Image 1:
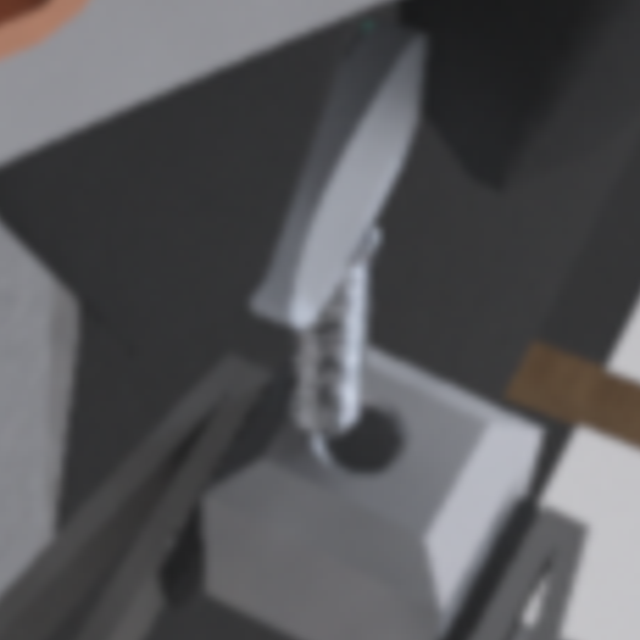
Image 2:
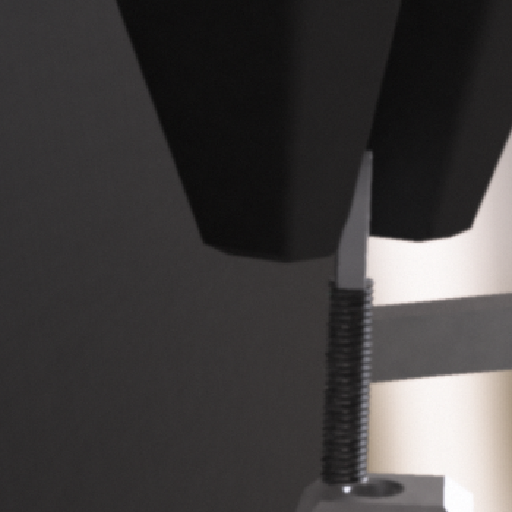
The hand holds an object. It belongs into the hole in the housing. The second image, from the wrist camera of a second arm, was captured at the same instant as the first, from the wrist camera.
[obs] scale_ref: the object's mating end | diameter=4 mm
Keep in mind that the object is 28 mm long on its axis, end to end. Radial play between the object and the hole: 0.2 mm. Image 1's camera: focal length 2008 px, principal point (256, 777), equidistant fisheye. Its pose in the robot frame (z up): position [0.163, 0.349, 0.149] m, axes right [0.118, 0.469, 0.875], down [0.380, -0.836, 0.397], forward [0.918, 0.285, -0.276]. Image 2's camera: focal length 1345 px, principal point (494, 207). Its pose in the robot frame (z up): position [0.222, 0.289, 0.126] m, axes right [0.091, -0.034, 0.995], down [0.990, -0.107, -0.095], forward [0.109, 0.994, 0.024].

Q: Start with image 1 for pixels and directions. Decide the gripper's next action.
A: Move the object 2.2 mm to the right and 1.3 mm toward the viewer. Then push it straight in.

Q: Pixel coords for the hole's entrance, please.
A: (360, 434)

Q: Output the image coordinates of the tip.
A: (323, 406)

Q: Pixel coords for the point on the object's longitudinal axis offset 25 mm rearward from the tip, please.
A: (342, 133)

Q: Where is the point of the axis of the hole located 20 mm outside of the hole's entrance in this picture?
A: (382, 229)

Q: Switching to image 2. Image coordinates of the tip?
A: (343, 480)

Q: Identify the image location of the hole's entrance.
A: (373, 487)

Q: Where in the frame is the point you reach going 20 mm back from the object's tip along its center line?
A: (352, 244)

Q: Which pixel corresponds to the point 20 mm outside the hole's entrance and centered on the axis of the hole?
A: (383, 250)

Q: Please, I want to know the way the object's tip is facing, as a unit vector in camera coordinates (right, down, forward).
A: [-0.05, 0.99, 0.10]

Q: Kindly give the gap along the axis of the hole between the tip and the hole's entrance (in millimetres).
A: 0.4 mm

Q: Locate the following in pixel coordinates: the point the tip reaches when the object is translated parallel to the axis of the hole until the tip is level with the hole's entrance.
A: (343, 485)

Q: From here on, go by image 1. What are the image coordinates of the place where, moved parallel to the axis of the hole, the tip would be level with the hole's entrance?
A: (322, 410)
